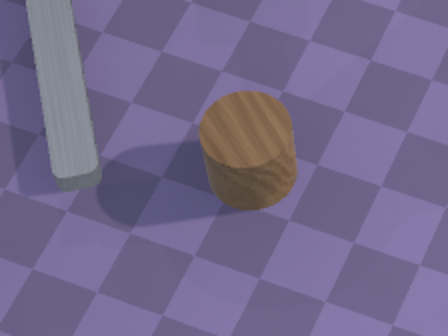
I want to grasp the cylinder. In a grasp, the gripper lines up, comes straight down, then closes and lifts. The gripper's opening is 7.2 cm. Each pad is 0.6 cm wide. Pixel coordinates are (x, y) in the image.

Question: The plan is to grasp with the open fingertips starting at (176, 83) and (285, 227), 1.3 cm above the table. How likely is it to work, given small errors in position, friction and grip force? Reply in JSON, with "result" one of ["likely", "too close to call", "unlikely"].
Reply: {"result": "likely"}
